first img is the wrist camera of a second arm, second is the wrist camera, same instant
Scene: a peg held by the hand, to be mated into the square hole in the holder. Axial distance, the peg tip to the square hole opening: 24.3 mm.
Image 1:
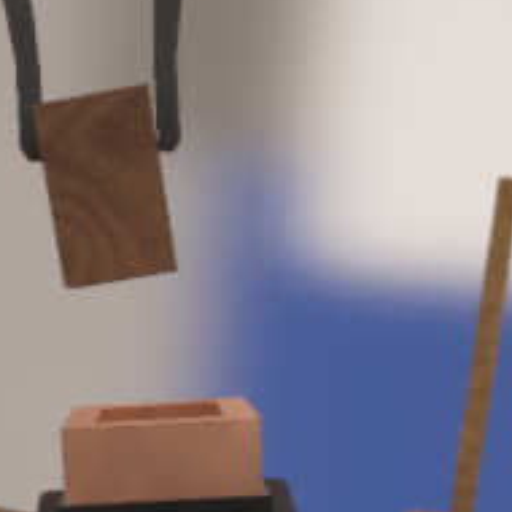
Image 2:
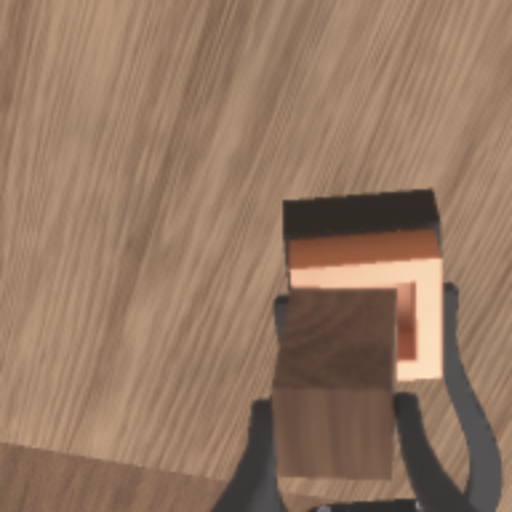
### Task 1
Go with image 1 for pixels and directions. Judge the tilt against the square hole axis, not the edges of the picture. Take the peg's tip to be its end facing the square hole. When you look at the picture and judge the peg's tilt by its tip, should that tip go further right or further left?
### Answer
The tip should go further left.
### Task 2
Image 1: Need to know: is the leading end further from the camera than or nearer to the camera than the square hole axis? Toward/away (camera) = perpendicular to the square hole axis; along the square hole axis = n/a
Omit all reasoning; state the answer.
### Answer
further
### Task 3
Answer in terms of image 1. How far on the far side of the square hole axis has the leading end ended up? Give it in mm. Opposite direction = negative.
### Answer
16.4
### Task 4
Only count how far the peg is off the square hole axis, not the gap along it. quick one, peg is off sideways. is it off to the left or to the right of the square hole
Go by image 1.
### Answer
to the left
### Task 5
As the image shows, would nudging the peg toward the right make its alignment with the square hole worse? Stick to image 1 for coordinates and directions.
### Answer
No
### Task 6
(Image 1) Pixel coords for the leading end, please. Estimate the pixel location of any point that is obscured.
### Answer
[123, 278]
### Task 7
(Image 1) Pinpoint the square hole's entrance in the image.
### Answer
[159, 411]
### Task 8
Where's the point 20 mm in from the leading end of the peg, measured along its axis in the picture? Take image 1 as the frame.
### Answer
[106, 173]
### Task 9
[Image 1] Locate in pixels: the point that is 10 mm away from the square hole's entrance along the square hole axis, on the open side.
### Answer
[156, 356]
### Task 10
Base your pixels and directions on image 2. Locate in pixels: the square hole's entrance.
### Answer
[368, 325]
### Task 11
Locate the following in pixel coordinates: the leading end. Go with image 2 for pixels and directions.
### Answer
[345, 331]
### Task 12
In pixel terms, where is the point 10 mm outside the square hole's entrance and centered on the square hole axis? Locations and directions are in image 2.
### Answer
[371, 351]
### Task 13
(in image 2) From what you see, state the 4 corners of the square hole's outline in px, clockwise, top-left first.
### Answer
[316, 289], [415, 281], [417, 360], [323, 367]
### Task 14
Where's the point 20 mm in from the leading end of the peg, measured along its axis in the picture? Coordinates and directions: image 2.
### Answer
[338, 391]
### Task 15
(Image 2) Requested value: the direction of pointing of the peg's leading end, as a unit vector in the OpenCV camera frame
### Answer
[0.11, -0.61, 0.79]
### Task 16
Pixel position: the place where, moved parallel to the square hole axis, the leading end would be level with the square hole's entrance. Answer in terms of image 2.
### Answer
[340, 267]
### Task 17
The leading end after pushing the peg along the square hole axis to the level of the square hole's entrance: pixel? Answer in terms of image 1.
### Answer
[131, 403]
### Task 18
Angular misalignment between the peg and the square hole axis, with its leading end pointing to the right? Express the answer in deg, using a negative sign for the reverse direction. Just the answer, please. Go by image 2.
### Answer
6.4
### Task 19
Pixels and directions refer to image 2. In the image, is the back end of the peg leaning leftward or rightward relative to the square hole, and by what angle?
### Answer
Leftward, 6.4°
